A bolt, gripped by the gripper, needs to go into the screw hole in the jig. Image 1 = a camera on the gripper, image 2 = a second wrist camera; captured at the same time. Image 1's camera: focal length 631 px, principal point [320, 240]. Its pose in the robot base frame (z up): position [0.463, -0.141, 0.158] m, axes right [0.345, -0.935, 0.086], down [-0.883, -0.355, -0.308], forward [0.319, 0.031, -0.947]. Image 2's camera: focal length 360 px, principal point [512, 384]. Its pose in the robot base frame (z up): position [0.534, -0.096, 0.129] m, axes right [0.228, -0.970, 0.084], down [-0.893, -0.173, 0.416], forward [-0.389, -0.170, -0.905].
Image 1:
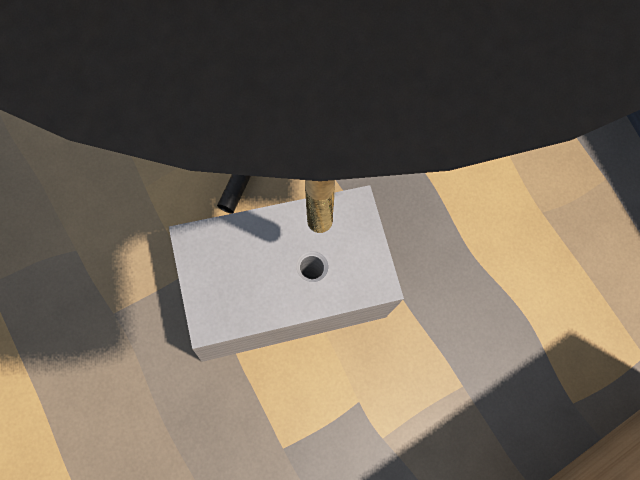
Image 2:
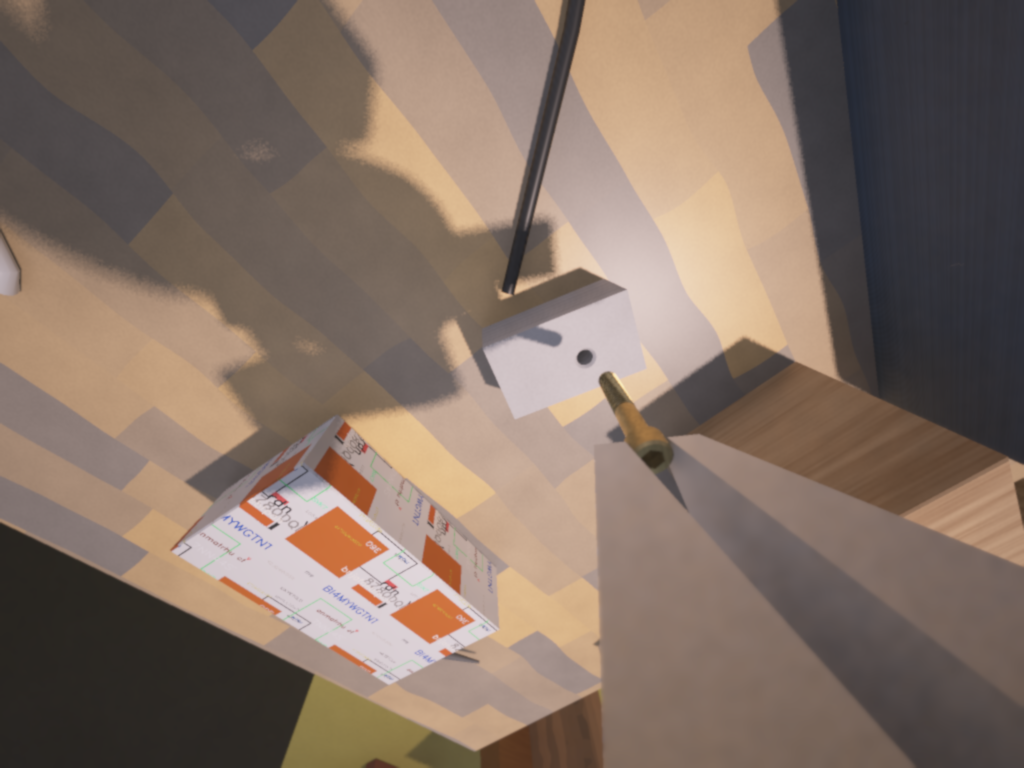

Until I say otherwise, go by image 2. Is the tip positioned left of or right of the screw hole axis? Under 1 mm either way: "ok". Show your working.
Tip at [607, 379], screw hole at [585, 358]
Gap along the axis ≈ 22.6 mm
Pushed straight in, it lands at [584, 350]
Its miss has a component of 1.7 px left
Scale that way ≈ 3.05 px/mm
Offset = 1.7 / 3.05 = 0.6 mm
So: ok
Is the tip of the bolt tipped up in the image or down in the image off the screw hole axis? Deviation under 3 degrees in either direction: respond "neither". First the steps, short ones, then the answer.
Tip at [607, 379]
30 mm back along its center line: [645, 446]
If it were straight, that would be at [658, 443]
The difference has a component of 2.2 px down in the image
At about 4.53 px/mm, that's 2.2 / 4.53 = 0.5 mm
Its rear end leans asin(0.5 / 30) = 1° that way, so its tip points up in the image
So: neither
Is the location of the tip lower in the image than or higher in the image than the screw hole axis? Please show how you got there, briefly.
Tip at [607, 379], screw hole at [585, 358]
Gap along the axis ≈ 22.6 mm
Pushed straight in, it lands at [584, 350]
Its miss has a component of 7.6 px up in the image
Scale that way ≈ 2.94 px/mm
Offset = 7.6 / 2.94 = 2.6 mm
So: Higher
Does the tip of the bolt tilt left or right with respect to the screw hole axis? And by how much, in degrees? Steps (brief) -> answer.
Tip at [607, 379]
30 mm back along its center line: [645, 446]
If it were straight, that would be at [658, 443]
The difference has a component of 13.0 px left
At about 5.14 px/mm, that's 13.0 / 5.14 = 2.5 mm
Its rear end leans asin(2.5 / 30) = 5° that way, so its tip points right
So: Right, 5 degrees
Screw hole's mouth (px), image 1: [312, 266]
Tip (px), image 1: [319, 221]
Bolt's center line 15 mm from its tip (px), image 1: [319, 191]
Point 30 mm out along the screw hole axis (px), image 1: [324, 221]
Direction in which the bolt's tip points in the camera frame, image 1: [0.00, 0.30, 0.95]
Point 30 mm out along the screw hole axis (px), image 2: [617, 400]
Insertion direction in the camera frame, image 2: [-0.08, -0.42, 0.91]
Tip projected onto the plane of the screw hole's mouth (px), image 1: [311, 255]
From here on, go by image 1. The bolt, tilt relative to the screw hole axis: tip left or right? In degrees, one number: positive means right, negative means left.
5
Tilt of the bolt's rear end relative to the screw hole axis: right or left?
Left
